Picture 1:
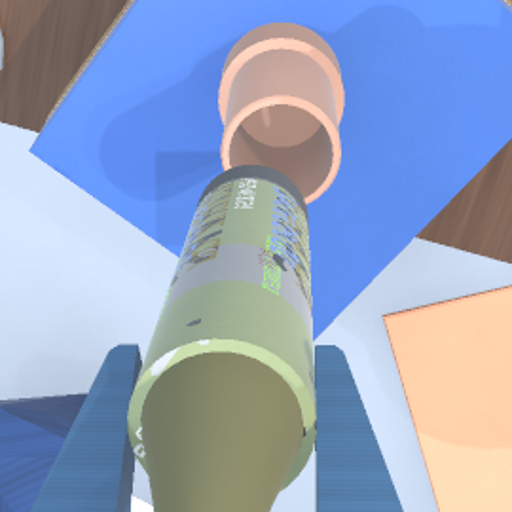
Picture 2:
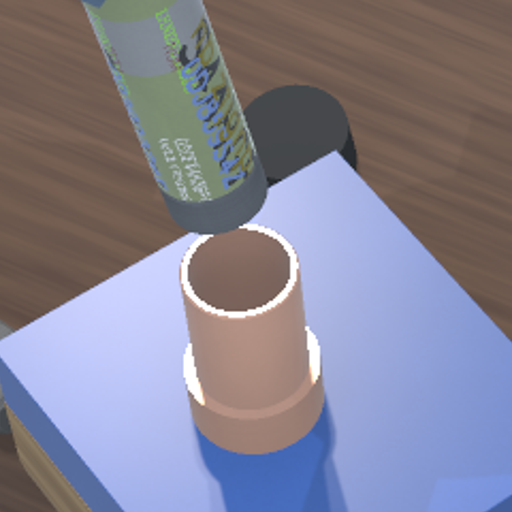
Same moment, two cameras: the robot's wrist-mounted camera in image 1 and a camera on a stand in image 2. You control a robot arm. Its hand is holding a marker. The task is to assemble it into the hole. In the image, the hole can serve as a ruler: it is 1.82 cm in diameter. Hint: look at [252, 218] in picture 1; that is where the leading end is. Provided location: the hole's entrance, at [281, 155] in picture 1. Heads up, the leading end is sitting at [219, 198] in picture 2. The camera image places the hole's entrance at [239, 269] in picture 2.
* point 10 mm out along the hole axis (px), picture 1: [280, 177]
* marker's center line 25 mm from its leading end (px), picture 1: [244, 269]
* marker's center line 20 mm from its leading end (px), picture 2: [189, 122]
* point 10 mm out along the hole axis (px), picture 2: [234, 236]
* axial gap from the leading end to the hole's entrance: 26 mm
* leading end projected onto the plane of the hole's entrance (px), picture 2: [232, 289]
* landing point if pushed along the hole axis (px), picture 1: [256, 155]
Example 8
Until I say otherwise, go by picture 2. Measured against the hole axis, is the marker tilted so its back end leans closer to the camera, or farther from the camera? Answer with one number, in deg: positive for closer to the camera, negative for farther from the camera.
-3
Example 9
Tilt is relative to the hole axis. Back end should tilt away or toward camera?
toward
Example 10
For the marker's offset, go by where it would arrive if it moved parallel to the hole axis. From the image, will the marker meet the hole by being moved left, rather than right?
No
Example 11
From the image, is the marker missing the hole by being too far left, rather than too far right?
Yes
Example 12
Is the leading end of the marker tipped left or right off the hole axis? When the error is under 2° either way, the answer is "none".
right
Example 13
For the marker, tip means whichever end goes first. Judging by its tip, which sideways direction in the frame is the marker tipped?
Right
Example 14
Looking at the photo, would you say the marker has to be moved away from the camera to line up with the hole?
Yes
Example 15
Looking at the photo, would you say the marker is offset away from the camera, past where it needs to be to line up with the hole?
No
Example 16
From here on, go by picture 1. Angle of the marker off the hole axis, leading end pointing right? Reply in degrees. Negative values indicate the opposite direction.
1
